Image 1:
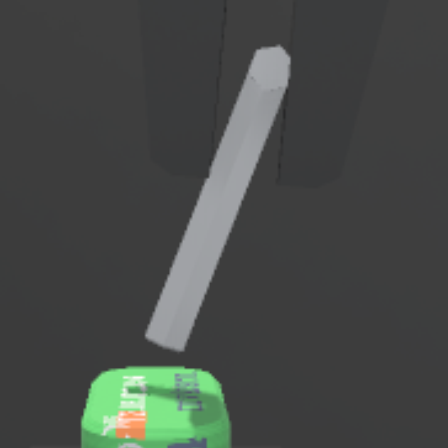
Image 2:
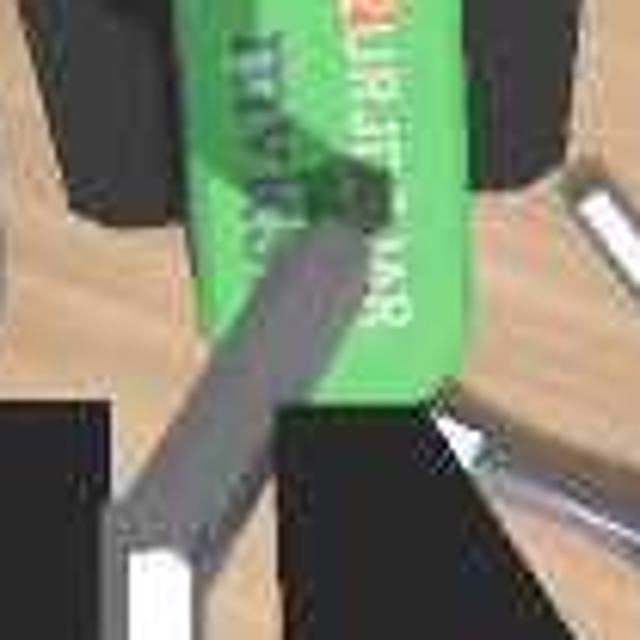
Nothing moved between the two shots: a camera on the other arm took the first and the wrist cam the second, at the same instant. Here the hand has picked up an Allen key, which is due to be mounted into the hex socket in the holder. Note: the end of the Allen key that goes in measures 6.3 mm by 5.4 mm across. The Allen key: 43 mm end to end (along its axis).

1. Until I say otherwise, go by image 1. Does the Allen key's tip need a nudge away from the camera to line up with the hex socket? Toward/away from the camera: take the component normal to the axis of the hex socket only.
no

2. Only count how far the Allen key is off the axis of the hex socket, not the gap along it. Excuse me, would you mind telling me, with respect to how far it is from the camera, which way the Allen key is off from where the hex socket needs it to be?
Too far from the camera
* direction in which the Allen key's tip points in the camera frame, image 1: [-0.36, 0.93, 0.05]
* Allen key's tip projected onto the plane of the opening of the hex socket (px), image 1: (163, 387)

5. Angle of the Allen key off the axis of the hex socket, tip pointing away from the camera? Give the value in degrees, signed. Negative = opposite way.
0.5
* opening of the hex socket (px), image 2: (347, 202)
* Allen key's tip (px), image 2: (331, 258)
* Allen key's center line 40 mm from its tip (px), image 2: (144, 583)
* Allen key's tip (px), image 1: (163, 344)

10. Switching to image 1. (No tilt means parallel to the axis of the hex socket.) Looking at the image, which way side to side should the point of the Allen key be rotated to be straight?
Right

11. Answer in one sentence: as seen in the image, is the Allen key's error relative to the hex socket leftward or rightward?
Its error is rightward.

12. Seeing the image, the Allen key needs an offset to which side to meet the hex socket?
The left
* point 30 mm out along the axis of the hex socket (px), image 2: (422, 415)

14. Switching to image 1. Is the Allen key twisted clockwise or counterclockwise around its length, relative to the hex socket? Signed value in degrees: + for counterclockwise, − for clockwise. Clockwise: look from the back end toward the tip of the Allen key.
-4.0
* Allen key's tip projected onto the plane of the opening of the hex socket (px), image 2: (318, 220)
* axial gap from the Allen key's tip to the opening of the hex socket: 6 mm
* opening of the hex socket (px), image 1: (149, 389)
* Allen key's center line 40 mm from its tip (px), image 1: (272, 66)
